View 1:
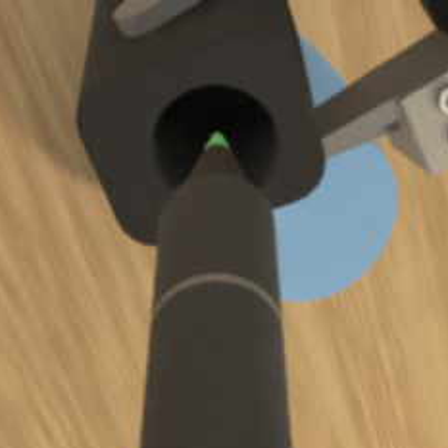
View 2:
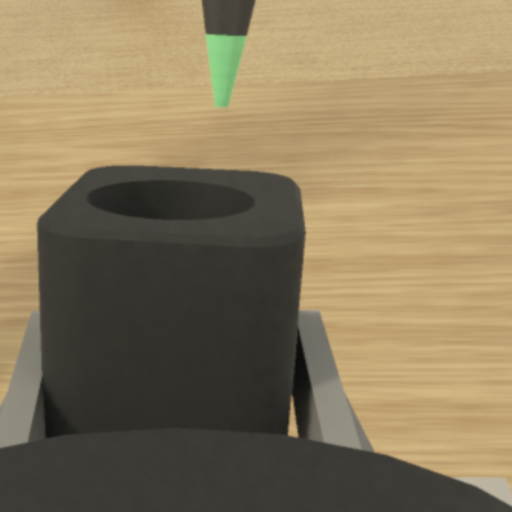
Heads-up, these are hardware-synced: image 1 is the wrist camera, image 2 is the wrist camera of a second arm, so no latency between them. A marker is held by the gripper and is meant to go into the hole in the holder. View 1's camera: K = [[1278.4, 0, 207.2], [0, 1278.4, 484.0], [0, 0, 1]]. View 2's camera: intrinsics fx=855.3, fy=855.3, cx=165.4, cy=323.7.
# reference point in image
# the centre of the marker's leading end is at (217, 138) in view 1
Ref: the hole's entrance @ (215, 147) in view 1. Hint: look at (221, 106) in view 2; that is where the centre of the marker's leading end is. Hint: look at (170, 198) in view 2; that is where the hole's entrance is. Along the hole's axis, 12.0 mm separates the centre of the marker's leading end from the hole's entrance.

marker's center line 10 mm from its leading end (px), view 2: (227, 18)
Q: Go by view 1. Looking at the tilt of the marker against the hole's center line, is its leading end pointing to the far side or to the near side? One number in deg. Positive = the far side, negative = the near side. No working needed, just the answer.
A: 0.6
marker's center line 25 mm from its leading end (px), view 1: (217, 204)
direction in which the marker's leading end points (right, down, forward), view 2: [-0.04, 0.93, 0.35]
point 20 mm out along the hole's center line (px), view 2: (175, 33)
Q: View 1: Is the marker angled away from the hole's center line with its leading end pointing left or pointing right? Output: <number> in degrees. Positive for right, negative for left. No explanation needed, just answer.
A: 1.3
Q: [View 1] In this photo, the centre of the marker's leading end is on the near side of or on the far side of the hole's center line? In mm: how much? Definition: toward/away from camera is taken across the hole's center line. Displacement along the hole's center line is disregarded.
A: 6.5 mm to the near side
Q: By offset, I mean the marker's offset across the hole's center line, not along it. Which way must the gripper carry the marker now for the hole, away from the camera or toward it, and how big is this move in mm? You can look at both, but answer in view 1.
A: Away from the camera, 6.5 mm.
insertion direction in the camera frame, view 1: [-0.02, -0.61, 0.80]
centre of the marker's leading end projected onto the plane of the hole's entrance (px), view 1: (215, 110)
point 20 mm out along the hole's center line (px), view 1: (217, 197)
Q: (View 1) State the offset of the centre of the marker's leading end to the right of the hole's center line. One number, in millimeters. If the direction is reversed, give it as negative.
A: 0.5
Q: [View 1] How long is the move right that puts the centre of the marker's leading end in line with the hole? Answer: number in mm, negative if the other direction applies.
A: -0.5
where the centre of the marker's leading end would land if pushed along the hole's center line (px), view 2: (216, 205)
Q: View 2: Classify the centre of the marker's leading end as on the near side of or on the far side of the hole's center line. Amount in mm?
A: 2.8 mm to the near side
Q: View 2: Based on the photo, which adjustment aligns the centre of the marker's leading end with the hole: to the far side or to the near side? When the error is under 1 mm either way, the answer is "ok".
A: far side
